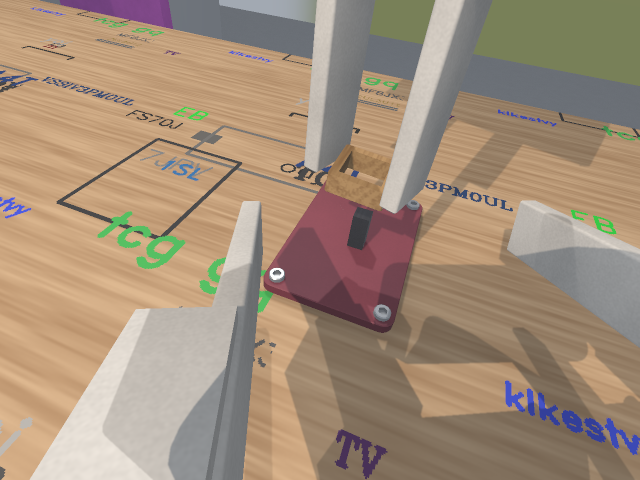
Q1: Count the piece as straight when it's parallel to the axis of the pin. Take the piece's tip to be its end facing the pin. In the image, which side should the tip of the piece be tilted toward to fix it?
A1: Right
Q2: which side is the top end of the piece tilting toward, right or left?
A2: right
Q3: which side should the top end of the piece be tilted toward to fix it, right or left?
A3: left
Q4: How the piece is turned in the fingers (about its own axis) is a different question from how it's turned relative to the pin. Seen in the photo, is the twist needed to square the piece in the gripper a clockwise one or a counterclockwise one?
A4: It's a clockwise twist.
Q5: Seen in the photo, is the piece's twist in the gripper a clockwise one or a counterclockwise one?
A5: It's a counterclockwise twist.
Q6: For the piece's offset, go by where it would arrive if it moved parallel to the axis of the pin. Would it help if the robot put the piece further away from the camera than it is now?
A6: Yes
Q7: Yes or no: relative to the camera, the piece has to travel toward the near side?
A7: No
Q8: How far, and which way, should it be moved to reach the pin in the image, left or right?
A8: 3.6 mm right
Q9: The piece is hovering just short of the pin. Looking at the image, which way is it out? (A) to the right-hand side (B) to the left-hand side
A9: B
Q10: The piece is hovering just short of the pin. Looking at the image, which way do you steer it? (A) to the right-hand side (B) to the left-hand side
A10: A
